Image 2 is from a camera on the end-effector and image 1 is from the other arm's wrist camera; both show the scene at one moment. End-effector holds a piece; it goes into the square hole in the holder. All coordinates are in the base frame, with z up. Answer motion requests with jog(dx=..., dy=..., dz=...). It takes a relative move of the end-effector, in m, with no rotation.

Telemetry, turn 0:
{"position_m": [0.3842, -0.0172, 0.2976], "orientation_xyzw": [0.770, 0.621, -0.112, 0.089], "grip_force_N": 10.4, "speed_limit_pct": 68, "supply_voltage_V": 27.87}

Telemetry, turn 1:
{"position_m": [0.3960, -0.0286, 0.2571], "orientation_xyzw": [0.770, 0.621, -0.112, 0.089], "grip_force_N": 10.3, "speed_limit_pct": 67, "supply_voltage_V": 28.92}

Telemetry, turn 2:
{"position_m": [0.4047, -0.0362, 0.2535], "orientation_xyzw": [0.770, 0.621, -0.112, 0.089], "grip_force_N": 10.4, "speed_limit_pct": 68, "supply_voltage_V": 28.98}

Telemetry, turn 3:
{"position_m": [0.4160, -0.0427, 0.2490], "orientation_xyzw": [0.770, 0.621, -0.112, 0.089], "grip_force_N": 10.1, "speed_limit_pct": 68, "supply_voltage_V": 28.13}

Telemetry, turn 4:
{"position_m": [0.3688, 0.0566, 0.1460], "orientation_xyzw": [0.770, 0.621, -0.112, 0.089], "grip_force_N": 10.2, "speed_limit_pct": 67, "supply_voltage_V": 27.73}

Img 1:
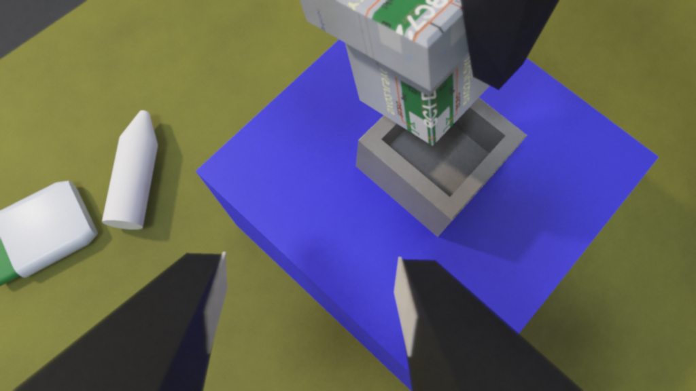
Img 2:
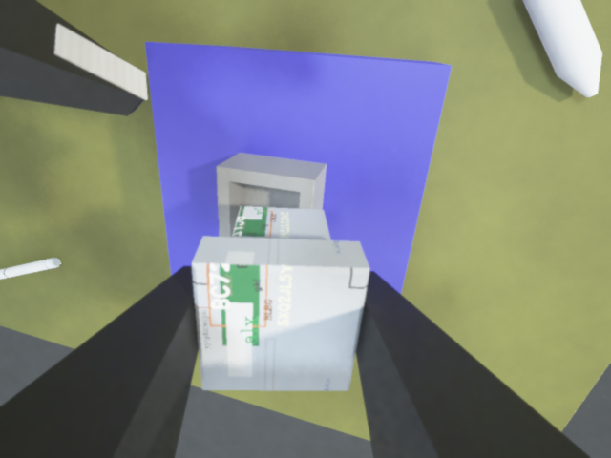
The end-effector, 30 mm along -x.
jog(dx=-0.0300, dy=0.0000, dz=0.0000)
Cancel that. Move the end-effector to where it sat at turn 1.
jog(dx=0.0272, dy=-0.0852, dz=0.1111)
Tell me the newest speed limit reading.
67%
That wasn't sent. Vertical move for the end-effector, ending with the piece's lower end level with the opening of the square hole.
jog(dx=0.0000, dy=0.0000, dz=-0.0150)
